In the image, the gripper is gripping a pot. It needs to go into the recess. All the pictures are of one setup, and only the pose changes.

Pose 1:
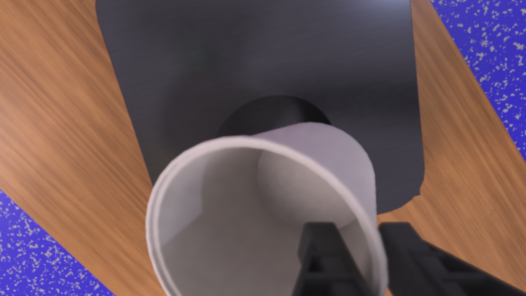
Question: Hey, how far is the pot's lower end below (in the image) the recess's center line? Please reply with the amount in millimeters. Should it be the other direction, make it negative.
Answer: 1

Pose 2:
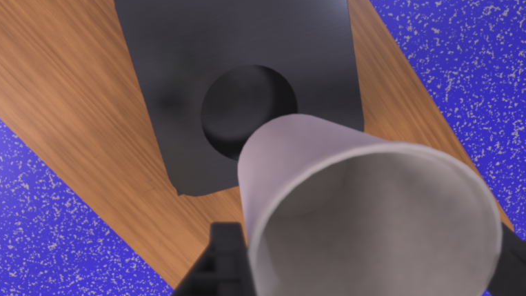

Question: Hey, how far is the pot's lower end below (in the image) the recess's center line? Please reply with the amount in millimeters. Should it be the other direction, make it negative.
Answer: 7
